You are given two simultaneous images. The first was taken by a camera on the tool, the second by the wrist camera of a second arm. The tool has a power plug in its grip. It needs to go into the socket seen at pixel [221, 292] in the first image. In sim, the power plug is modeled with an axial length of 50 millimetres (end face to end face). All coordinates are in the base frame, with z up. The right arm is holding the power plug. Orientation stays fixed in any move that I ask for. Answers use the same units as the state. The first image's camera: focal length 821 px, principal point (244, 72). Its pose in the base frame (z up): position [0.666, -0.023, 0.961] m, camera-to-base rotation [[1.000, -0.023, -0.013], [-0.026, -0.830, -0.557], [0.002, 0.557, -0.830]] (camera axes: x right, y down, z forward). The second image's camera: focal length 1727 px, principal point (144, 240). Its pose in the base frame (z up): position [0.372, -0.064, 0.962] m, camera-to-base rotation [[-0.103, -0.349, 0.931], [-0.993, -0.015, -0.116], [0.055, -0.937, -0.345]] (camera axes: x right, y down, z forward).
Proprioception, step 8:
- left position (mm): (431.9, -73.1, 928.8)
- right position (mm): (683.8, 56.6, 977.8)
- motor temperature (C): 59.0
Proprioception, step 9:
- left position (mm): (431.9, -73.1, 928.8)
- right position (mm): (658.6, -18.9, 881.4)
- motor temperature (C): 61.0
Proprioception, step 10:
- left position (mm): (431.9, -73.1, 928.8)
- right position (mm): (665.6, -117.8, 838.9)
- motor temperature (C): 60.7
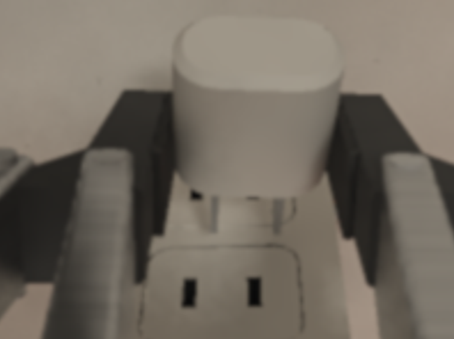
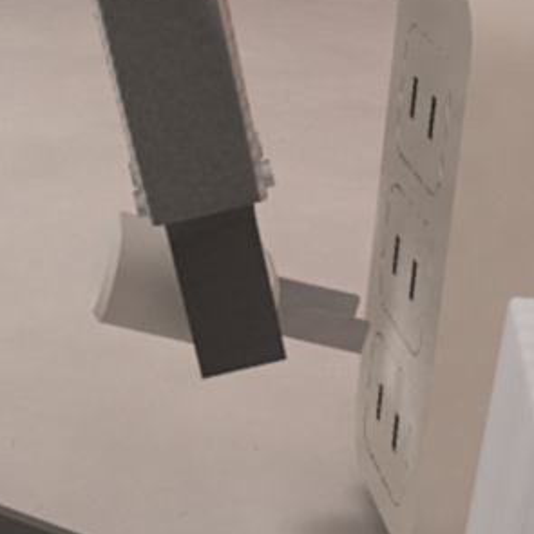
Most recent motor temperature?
60.7 C
